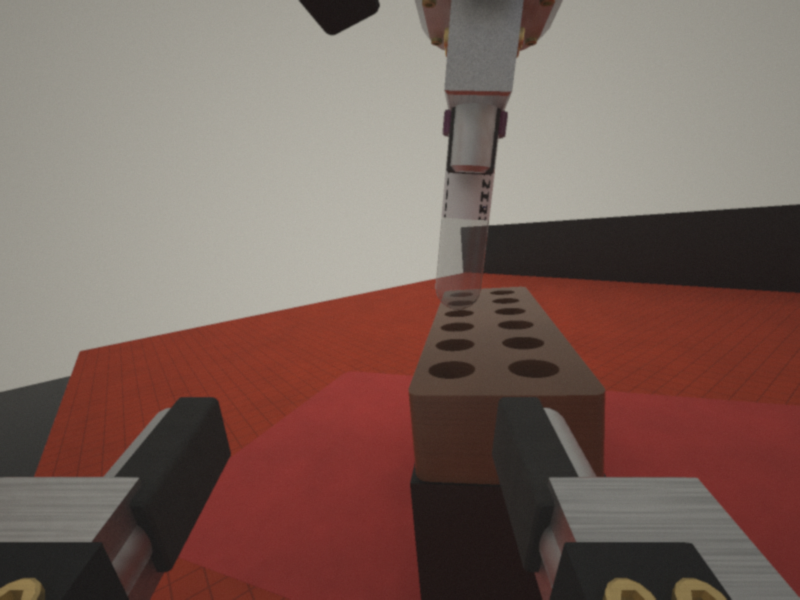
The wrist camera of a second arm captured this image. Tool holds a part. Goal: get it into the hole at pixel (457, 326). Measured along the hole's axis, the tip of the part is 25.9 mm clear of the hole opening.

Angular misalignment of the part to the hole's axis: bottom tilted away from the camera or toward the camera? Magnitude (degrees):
2.7° away
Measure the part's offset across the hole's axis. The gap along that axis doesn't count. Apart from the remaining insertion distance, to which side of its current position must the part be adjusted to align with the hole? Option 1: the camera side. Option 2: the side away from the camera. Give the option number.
2
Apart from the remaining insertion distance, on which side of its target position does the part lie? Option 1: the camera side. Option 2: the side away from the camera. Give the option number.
1
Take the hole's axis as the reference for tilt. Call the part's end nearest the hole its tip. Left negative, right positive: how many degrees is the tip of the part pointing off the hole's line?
-9.0°
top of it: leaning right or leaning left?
right
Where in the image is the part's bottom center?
(455, 308)
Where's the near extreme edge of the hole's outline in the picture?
(457, 331)
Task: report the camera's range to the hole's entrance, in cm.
24.3 cm
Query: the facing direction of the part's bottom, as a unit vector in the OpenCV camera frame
[-0.06, 0.96, 0.26]
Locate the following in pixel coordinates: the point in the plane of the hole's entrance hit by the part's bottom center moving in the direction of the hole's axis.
(459, 362)
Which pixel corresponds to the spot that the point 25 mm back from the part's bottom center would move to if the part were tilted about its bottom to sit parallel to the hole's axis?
(452, 253)
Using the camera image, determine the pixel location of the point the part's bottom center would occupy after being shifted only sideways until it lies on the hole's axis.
(454, 286)
